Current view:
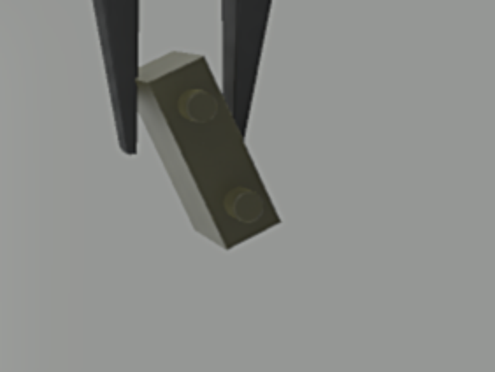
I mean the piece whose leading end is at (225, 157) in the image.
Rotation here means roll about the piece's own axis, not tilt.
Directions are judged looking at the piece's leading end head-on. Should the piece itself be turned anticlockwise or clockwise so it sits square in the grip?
Clockwise
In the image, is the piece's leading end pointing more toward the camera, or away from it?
Toward
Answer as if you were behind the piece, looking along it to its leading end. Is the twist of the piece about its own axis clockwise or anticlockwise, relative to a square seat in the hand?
Clockwise
